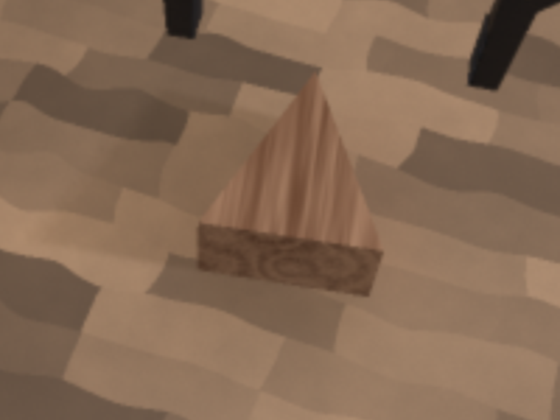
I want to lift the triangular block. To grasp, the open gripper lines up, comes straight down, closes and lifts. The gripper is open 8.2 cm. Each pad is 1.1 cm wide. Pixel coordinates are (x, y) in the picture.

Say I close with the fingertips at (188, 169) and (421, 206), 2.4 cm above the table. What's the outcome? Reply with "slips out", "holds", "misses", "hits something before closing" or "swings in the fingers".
holds
